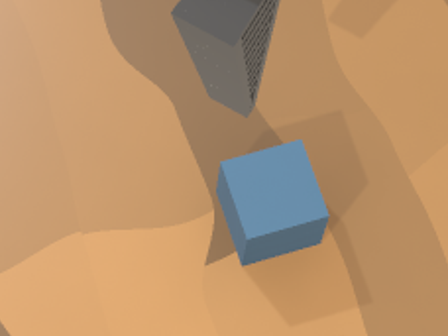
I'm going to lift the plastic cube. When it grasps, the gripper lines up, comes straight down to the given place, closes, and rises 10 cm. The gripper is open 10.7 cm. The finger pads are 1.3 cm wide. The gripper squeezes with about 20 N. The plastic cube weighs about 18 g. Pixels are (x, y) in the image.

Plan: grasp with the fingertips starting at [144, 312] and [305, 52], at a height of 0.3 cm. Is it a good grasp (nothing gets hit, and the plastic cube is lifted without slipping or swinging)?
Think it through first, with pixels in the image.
Way in: clear.
The fingers overlap it by 2.4 cm from their tips.
They meet a corner or a slope.
That's too steep for friction to hold.
Answer: No.
